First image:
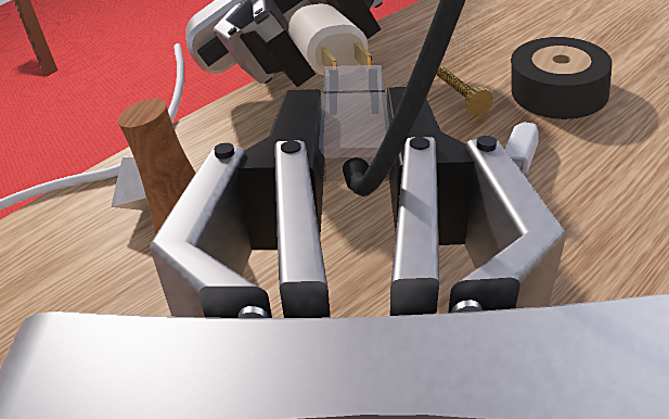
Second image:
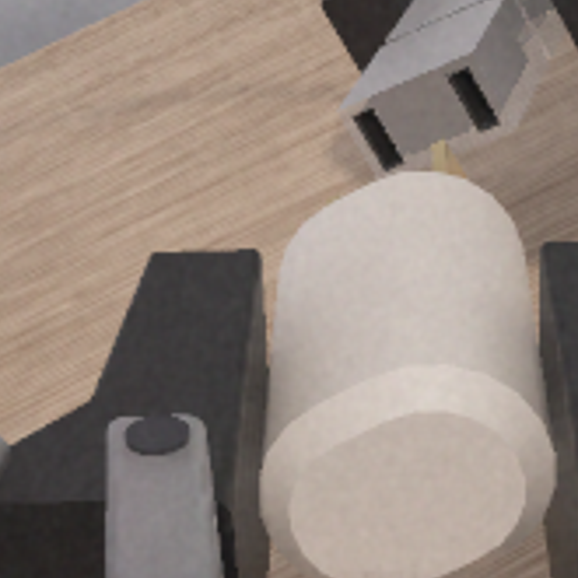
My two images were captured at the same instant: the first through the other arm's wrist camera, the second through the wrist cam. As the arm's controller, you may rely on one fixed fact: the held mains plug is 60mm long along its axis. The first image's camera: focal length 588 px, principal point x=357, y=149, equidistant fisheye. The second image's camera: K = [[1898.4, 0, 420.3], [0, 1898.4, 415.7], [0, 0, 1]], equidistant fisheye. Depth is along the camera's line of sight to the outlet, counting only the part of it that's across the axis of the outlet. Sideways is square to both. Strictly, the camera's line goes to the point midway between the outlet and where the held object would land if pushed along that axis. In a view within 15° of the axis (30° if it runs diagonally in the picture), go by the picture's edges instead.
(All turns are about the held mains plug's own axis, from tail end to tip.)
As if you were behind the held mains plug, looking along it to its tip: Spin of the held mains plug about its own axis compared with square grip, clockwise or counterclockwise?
counterclockwise

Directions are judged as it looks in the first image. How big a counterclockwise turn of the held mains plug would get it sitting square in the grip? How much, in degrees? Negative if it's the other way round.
+28

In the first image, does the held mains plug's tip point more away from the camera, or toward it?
toward

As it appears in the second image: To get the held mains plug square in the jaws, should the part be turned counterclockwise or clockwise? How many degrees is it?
clockwise, 28°
